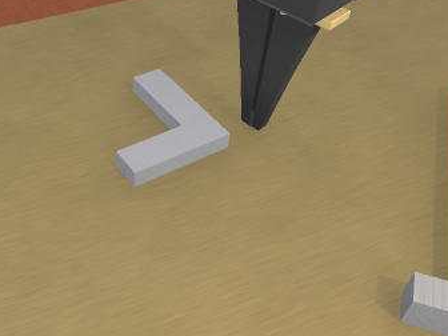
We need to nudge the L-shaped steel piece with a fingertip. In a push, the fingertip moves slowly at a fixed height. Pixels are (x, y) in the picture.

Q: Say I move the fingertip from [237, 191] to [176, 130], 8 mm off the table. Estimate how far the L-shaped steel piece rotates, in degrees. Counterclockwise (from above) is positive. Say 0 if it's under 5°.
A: 0
